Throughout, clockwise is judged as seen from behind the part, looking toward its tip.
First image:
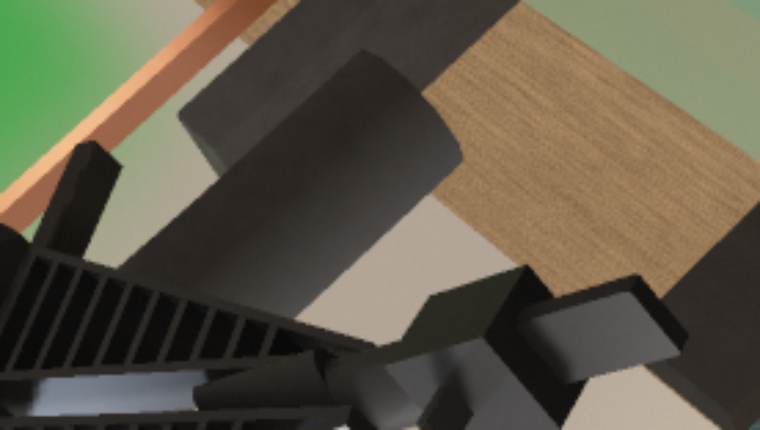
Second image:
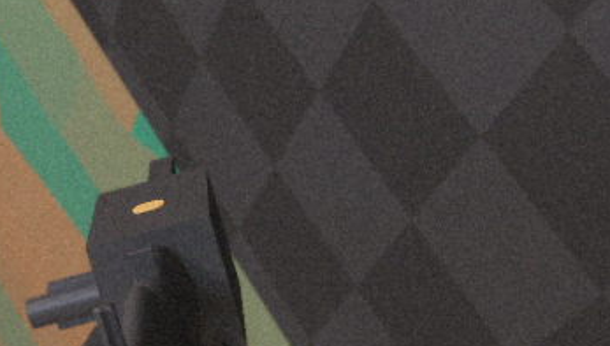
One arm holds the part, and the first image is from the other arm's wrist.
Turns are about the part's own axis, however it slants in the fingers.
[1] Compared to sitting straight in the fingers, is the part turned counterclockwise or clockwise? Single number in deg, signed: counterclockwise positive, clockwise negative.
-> 16
